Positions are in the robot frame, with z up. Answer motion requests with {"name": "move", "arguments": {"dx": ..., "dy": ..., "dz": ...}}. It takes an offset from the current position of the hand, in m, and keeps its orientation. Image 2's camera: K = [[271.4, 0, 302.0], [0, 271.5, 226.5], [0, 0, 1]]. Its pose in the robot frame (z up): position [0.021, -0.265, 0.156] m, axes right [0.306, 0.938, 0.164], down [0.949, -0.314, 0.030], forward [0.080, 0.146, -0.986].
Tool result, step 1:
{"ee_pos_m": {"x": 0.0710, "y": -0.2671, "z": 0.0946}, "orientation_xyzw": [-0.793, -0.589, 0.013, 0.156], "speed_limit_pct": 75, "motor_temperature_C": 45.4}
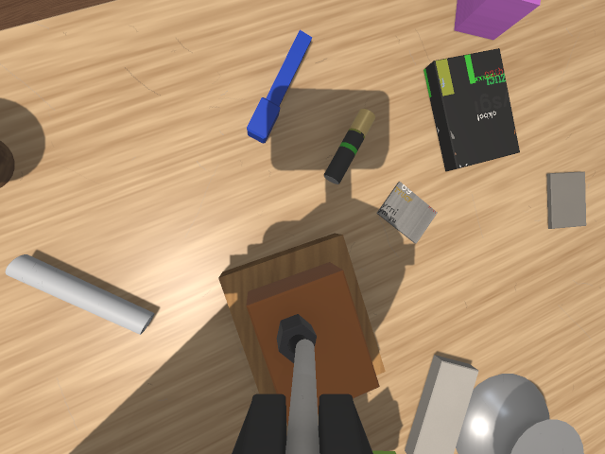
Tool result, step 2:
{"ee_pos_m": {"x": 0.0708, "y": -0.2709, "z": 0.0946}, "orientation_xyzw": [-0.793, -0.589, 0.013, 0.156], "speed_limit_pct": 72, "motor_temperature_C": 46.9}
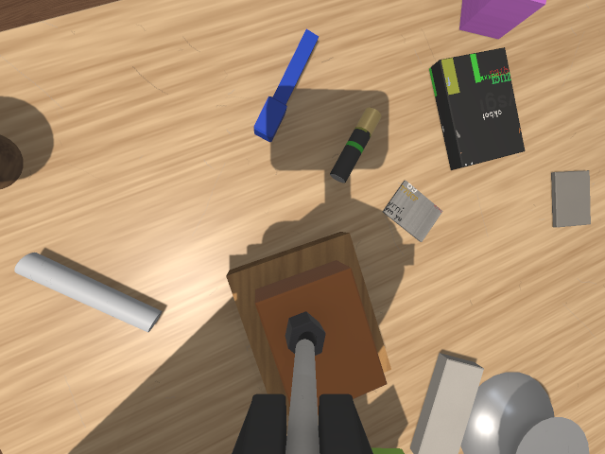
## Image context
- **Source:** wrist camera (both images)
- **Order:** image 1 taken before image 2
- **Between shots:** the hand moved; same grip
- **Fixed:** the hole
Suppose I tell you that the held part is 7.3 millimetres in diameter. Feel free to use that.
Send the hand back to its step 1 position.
{"name": "move", "arguments": {"dx": 0.0002, "dy": 0.0038, "dz": 0.0000}}
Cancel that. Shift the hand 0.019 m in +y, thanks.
{"name": "move", "arguments": {"dx": 0.0000, "dy": 0.0190, "dz": 0.0000}}
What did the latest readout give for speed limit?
72%
